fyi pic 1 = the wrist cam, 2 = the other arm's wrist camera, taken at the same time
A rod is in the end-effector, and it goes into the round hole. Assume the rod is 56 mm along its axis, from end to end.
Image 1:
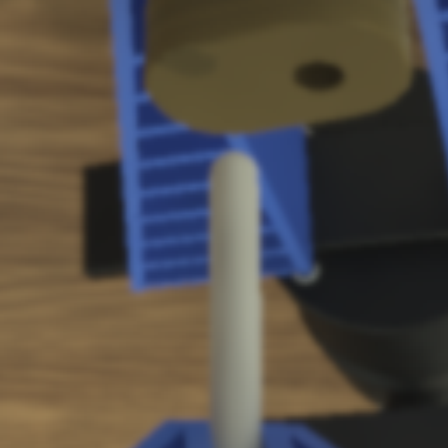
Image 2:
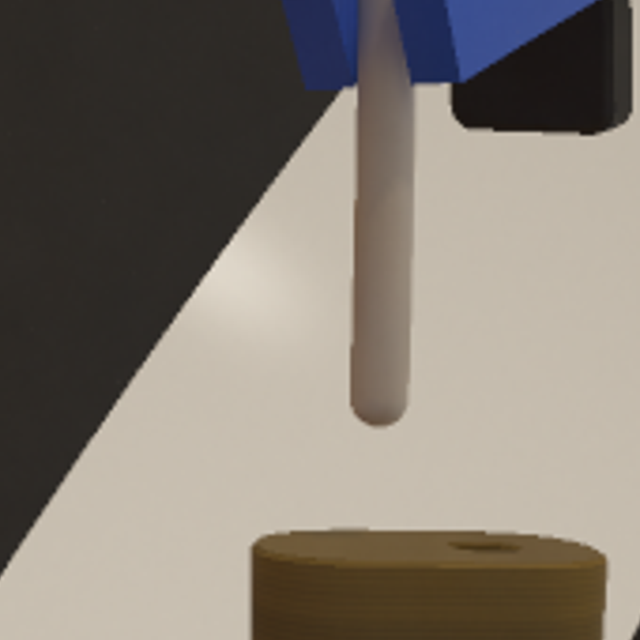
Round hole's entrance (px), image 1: [317, 78]
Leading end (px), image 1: [234, 155]
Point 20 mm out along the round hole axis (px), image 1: [323, 245]
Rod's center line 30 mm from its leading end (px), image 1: [234, 428]
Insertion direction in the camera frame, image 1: [0.05, -0.96, 0.27]
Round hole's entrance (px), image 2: [484, 546]
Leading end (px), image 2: [378, 427]
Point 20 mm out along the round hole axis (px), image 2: [490, 305]
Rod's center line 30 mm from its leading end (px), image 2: [386, 78]
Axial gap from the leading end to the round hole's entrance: 9.6 mm
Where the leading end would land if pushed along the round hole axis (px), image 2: [376, 540]
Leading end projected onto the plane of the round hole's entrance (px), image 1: [234, 79]
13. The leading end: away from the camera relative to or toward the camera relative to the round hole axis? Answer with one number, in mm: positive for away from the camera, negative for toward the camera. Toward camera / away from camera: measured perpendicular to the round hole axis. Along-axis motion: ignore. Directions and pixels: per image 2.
1.2
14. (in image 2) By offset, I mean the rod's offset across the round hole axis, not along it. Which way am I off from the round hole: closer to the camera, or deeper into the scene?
Deeper into the scene.
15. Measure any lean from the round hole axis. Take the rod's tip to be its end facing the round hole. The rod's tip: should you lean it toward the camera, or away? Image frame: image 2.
away
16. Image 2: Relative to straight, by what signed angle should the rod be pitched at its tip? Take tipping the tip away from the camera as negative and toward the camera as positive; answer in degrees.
-2°
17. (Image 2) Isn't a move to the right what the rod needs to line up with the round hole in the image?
Yes
